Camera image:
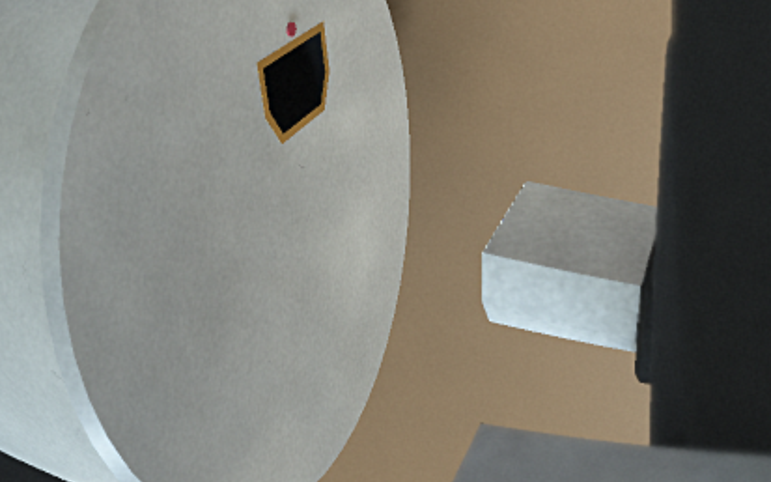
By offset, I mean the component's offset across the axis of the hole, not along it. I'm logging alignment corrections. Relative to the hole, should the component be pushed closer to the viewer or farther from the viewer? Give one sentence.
It should be pushed farther from the viewer.
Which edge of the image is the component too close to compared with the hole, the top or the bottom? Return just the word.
bottom
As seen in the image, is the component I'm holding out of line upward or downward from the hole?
downward
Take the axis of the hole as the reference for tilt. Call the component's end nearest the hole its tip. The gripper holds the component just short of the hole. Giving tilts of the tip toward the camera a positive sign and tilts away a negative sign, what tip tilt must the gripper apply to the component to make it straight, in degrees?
-5°
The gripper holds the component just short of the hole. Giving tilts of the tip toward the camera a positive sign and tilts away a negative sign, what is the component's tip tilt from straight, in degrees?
+5°
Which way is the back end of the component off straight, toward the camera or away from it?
Away from the camera, by 5°.
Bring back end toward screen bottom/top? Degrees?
Toward screen top, 6°
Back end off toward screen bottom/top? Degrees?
Toward screen bottom, 6°
